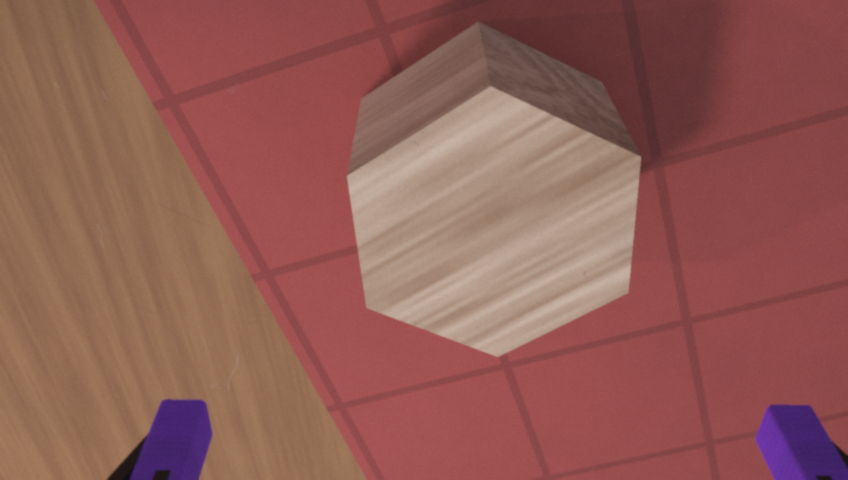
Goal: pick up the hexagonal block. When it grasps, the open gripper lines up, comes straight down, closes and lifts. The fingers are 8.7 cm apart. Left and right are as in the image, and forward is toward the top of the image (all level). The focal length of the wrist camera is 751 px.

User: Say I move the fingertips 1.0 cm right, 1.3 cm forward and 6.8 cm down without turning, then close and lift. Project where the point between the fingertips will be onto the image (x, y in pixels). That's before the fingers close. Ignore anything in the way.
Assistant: [512, 151]

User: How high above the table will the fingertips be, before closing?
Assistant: 1.7 cm

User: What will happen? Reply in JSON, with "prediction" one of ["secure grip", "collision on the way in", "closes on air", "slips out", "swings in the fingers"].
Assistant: {"prediction": "secure grip"}

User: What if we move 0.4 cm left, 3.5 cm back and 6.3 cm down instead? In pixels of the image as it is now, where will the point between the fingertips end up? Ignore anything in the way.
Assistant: [449, 330]

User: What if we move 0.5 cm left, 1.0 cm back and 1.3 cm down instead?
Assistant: [449, 406]
